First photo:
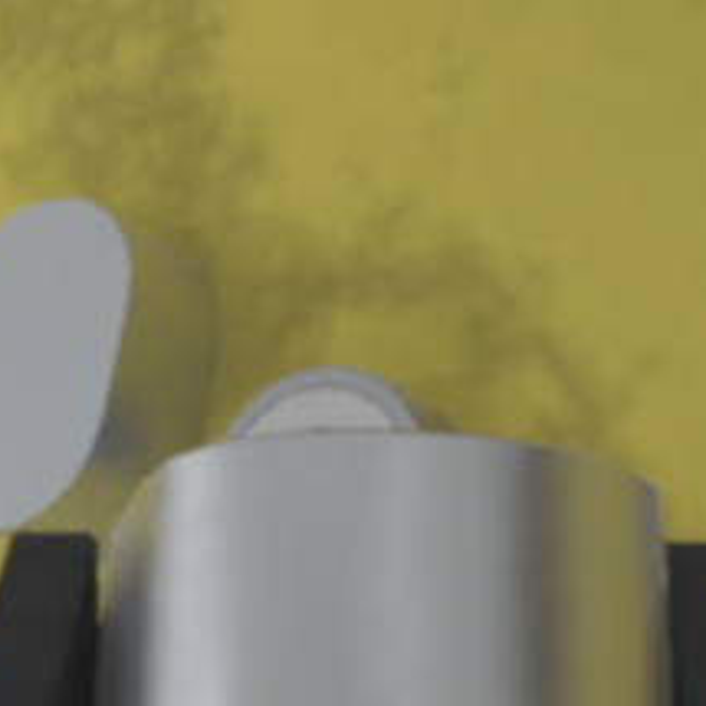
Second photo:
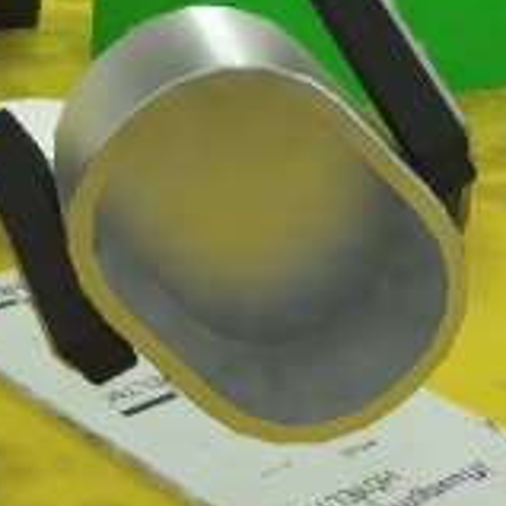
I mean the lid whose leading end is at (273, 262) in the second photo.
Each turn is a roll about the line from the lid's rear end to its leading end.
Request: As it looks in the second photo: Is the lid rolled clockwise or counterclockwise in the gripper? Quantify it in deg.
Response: counterclockwise, 15°
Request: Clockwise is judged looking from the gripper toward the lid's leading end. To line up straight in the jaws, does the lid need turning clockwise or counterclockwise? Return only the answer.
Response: counterclockwise
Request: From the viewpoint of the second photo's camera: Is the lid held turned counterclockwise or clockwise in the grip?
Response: counterclockwise
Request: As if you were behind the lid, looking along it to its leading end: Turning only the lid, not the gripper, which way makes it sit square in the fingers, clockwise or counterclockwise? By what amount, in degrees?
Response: counterclockwise, 15°
